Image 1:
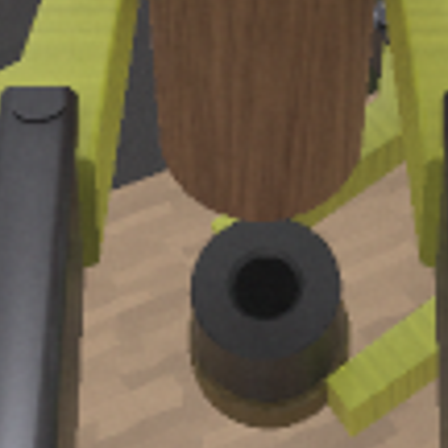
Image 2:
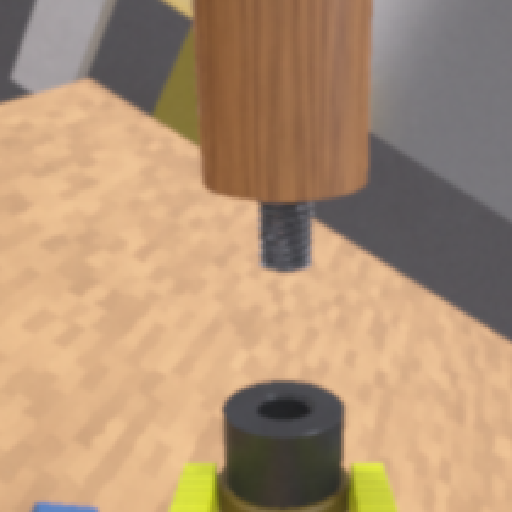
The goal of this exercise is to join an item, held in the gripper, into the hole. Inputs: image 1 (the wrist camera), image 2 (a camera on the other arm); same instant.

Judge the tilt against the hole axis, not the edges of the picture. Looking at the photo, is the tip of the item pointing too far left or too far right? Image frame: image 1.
It's pointing too far left.
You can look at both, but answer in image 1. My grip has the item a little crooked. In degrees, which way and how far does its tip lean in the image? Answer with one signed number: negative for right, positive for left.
2.2°
